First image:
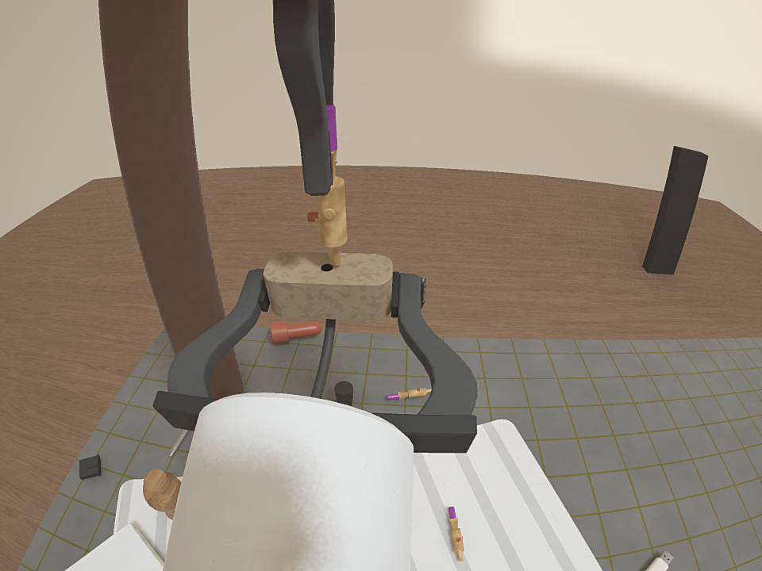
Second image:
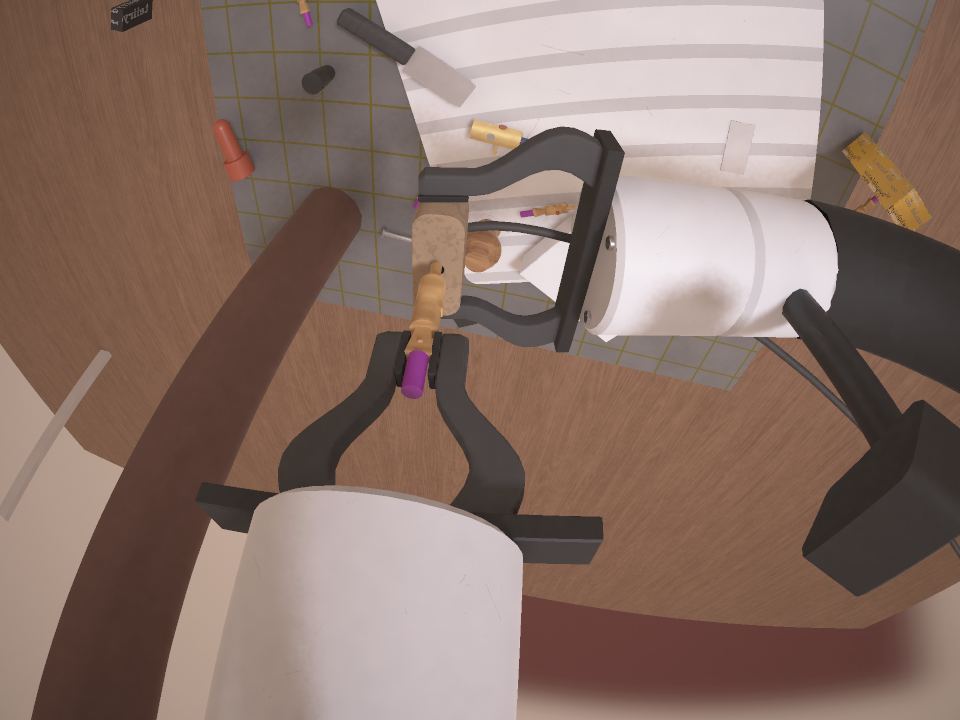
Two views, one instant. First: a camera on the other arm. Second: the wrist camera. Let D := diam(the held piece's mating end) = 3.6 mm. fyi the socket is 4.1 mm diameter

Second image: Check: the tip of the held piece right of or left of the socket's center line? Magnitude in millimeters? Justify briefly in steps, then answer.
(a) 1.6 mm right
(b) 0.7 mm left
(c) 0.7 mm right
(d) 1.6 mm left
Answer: Tip at (436, 265), socket at (438, 269)
Gap along the axis ≈ 2.1 mm
Pushed straight in, it lands at (437, 262)
Its miss has a component of 2.1 px left
Scale that way ≈ 2.99 px/mm
Offset = 2.1 / 2.99 = 0.7 mm
Answer: b
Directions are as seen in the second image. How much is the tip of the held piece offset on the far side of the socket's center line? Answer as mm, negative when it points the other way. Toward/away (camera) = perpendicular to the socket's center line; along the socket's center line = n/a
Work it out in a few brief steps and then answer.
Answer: The second image: tip at (436, 265), socket at (438, 269)
The first image: tip at (336, 262), socket at (326, 267)
Let g be the gap along the axis, d the offset away from the second image's camera, and s the offset to the right in the second image
s ≈ -0.7 mm
In the second image it looks -1.1 mm out along the axis: 0.64 g + 0.77 d = -1.1
In the first image it looks 3.2 mm across the axis (right is positive): -0.94 d - 0.35 s = 3.2
Solving: g = 2.1 mm, d = -3.1 mm
Answer: -3.1
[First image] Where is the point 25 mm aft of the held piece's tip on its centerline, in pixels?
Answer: (330, 195)
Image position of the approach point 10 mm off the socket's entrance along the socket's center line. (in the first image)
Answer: (324, 243)
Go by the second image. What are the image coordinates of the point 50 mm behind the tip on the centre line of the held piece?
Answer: (413, 385)
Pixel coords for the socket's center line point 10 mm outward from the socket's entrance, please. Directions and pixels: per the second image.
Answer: (434, 289)
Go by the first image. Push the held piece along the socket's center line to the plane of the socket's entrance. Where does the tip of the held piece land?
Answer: (336, 267)
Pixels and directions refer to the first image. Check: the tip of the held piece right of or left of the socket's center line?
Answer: Right
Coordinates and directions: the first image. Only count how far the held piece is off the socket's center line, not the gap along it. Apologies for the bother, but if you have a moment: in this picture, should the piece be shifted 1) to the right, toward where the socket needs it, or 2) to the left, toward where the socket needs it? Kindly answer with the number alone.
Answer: 2
